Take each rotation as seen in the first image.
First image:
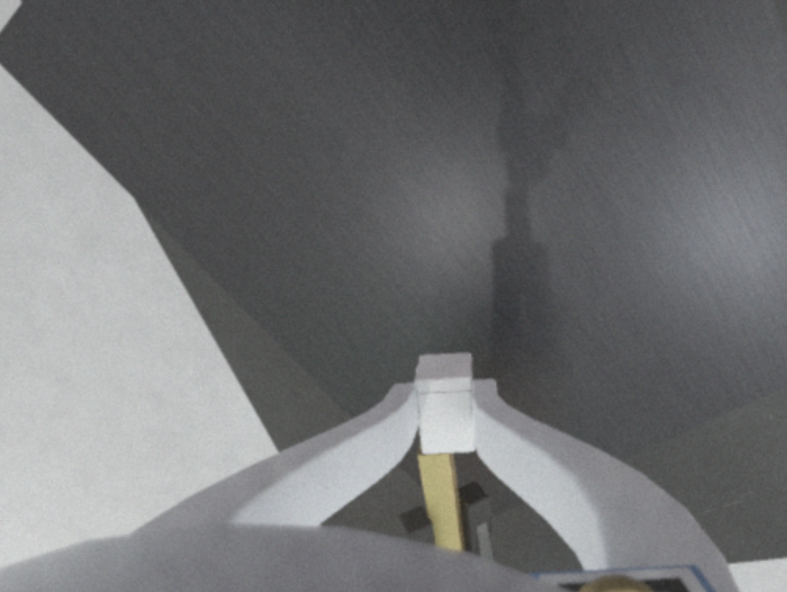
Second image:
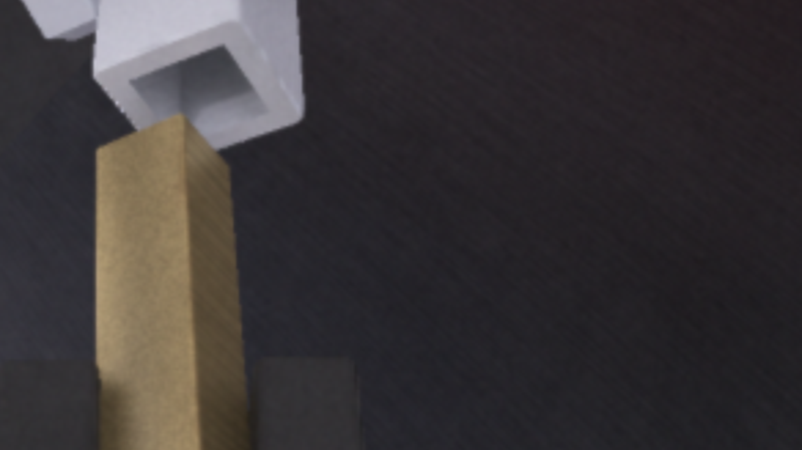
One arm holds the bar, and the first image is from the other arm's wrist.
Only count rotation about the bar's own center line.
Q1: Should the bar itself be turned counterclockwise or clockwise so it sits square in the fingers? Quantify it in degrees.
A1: Counterclockwise, 30 degrees
